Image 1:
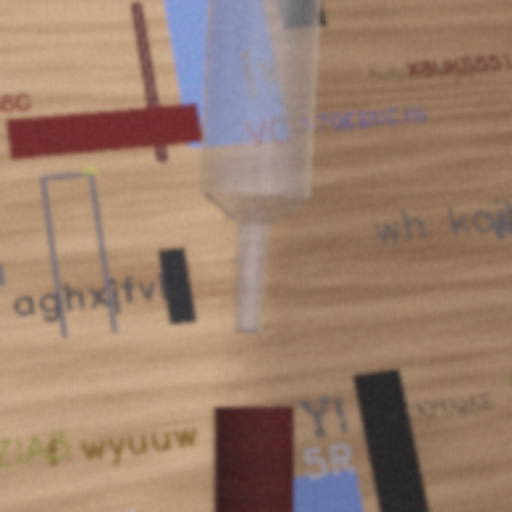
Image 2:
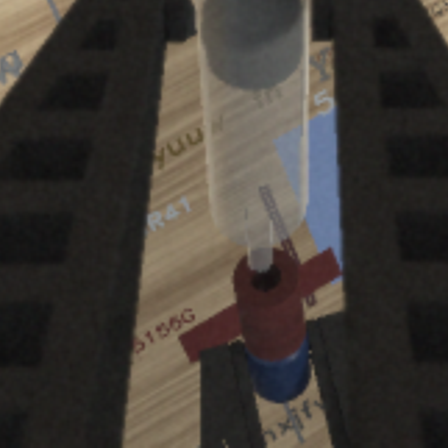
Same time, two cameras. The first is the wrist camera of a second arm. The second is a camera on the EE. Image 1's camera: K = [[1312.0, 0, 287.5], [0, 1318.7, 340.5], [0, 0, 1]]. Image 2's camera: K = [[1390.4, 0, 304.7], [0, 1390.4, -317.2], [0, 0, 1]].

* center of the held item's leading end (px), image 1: (247, 330)
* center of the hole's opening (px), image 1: (253, 406)
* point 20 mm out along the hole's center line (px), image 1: (254, 222)
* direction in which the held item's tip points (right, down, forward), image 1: [-0.05, 1.00, 0.08]
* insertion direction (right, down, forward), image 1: [0.00, 1.00, -0.04]
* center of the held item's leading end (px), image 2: (260, 261)
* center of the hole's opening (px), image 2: (265, 276)
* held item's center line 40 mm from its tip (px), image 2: (254, 75)
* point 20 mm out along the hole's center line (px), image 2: (250, 181)
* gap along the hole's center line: 8.1 mm
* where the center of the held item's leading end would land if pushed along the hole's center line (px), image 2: (266, 298)
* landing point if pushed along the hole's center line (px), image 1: (247, 407)
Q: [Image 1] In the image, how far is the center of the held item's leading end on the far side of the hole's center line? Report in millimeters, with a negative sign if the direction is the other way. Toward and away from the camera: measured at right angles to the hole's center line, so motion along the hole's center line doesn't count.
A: -3.0
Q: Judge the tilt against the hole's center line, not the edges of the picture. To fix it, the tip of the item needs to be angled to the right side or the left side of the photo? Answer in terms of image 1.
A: It needs to be angled to the right side.
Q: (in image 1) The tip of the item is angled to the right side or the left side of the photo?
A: It is angled to the left side.
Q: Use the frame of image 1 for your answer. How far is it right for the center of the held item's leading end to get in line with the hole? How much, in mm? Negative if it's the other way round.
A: 0.7
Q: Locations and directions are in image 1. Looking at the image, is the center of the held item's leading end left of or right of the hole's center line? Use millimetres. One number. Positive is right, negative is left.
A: -0.7
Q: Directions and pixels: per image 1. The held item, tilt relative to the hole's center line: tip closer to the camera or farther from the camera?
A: farther
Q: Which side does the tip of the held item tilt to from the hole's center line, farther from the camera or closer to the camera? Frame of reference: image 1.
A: farther
